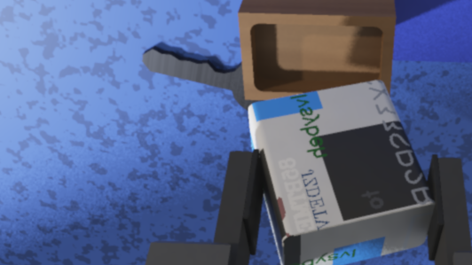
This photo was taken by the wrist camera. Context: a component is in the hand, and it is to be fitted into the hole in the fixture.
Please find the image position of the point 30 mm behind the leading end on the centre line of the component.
[353, 224]
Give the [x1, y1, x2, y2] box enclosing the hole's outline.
[249, 23, 384, 95]
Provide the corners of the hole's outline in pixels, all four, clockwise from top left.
[249, 23], [384, 27], [379, 95], [254, 91]
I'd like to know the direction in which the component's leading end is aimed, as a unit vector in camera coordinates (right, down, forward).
[-0.28, -0.77, 0.57]
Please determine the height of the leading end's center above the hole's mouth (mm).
15 mm
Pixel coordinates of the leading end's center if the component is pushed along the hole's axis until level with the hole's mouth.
[319, 82]
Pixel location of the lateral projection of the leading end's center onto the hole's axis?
[313, 92]
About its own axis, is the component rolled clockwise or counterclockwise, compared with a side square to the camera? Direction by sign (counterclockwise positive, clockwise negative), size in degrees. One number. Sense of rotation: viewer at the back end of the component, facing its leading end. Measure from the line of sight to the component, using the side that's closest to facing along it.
-13
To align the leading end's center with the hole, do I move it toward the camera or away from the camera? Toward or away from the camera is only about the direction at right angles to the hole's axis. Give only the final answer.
toward
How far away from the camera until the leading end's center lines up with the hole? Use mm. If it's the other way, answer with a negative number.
-7
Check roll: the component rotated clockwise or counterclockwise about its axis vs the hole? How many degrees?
0°
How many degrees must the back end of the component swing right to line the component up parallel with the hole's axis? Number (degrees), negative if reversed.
-19
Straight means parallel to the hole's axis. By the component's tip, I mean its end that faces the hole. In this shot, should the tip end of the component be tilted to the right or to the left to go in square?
It should be tilted to the right.
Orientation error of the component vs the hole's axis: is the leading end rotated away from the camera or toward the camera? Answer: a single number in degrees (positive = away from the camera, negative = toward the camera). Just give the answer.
-16
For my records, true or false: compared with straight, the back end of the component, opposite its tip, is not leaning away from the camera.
False
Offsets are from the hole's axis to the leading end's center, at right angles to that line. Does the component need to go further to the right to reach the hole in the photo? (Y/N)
N
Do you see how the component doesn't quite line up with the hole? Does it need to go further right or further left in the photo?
It needs to go further left.
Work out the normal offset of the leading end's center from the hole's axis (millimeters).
7 mm
